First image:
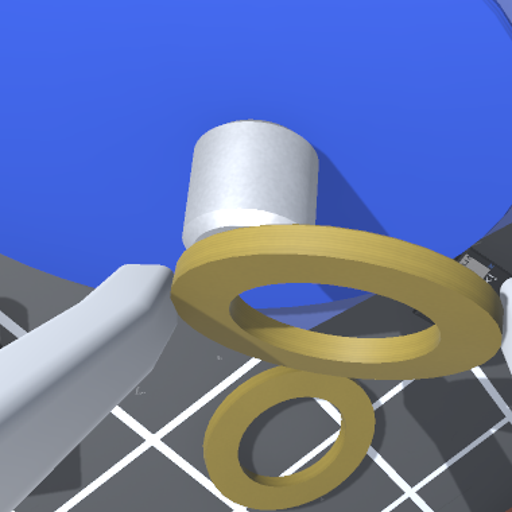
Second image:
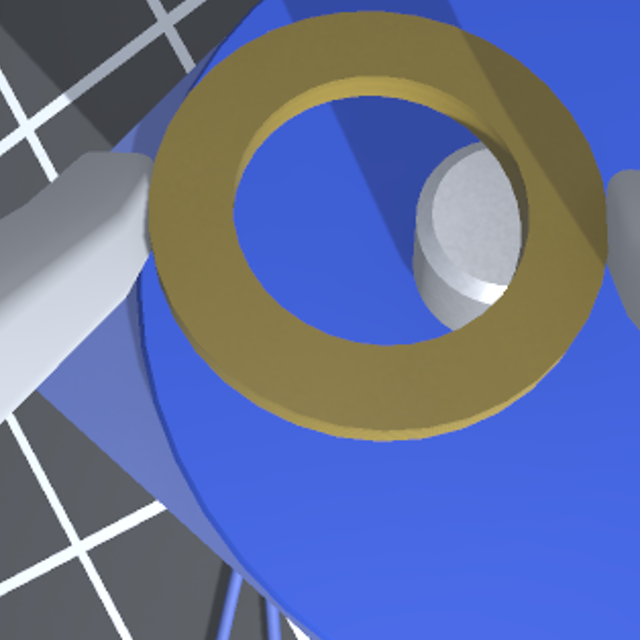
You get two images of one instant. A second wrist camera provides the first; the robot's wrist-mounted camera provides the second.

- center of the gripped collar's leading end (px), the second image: (378, 220)
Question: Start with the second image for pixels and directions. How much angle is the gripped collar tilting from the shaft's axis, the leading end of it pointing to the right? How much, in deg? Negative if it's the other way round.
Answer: -5.2
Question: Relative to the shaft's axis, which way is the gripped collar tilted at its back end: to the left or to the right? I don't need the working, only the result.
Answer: right
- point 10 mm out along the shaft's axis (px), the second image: (514, 184)
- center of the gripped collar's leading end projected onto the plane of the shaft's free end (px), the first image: (340, 241)
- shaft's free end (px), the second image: (506, 214)
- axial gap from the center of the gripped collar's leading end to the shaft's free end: 11.0 mm
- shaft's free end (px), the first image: (247, 254)
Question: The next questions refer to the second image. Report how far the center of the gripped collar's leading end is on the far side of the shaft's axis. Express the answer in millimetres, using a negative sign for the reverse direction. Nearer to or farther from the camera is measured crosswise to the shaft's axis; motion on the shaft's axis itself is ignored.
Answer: -7.2
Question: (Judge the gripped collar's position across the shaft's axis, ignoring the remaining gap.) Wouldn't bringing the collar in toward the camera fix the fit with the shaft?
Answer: No
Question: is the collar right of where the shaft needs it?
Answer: no
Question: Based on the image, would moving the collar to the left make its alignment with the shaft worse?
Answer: Yes
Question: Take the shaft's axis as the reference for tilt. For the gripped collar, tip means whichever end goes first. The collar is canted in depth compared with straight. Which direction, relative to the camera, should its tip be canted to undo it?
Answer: Away from the camera
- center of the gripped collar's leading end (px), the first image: (338, 300)
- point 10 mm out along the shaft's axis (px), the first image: (242, 306)
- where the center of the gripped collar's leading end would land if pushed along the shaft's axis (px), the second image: (378, 251)
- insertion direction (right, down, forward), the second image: [0.01, 0.37, 0.93]
